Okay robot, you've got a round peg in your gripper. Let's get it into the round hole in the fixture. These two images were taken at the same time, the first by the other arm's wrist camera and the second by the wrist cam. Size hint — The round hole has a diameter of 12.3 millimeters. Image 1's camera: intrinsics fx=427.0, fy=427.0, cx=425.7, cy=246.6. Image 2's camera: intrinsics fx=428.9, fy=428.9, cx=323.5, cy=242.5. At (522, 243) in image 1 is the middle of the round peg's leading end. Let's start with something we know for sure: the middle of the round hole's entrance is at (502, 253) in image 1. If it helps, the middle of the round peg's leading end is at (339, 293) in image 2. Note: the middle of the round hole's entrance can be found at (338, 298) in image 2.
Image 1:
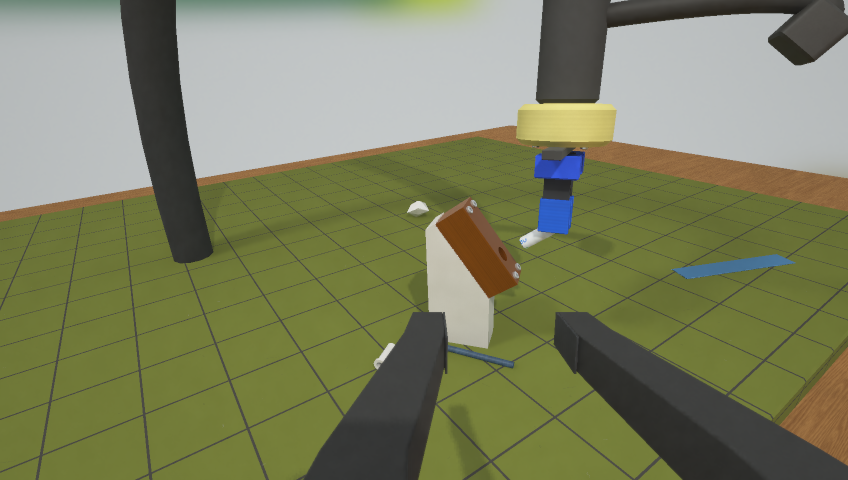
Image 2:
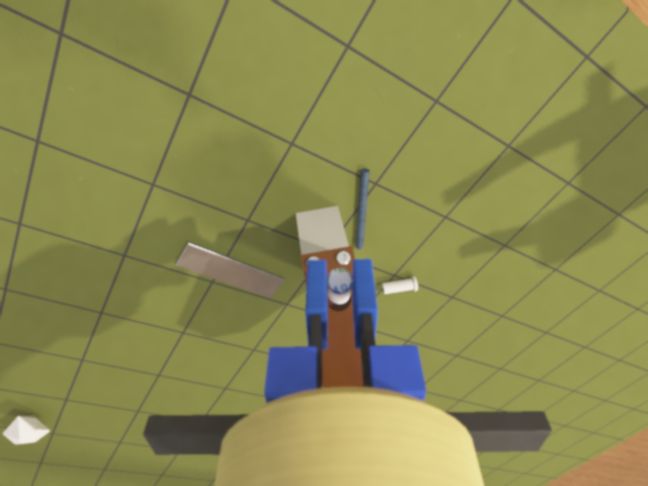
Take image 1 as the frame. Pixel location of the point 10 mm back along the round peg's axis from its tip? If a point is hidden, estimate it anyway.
(533, 237)
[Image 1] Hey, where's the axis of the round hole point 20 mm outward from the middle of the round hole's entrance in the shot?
(524, 242)
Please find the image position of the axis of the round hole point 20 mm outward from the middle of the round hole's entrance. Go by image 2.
(338, 292)
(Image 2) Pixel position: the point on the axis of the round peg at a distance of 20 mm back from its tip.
(339, 286)
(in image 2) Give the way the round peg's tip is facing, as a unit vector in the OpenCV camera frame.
[0.02, 0.25, 0.97]
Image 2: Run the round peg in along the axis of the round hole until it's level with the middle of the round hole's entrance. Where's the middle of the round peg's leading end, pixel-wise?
(338, 298)
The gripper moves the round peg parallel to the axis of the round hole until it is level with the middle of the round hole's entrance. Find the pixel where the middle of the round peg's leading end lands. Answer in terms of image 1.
(502, 254)
